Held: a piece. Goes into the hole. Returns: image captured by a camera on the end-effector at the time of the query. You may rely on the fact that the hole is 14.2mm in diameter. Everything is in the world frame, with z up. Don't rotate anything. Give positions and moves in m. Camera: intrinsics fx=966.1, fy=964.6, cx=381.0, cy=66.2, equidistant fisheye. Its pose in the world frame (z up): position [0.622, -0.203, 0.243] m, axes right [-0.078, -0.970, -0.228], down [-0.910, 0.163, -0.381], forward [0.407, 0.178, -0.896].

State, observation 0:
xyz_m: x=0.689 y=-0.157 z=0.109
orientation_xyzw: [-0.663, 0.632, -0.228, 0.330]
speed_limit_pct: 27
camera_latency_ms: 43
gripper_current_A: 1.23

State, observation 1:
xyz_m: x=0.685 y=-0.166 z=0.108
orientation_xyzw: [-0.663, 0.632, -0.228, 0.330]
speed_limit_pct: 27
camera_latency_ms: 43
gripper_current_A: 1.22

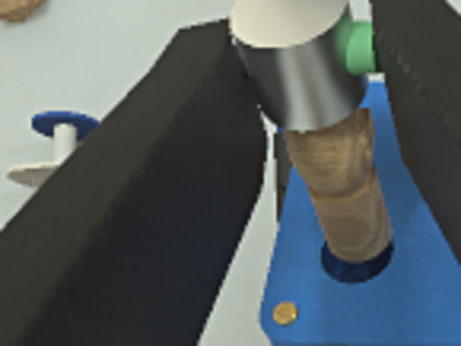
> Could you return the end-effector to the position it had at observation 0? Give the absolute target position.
x=0.689 y=-0.157 z=0.109

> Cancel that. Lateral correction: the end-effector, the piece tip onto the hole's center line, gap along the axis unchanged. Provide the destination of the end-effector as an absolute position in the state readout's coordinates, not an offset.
x=0.684 y=-0.165 z=0.109

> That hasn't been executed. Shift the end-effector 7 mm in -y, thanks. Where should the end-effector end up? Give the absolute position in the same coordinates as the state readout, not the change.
x=0.685 y=-0.173 z=0.108
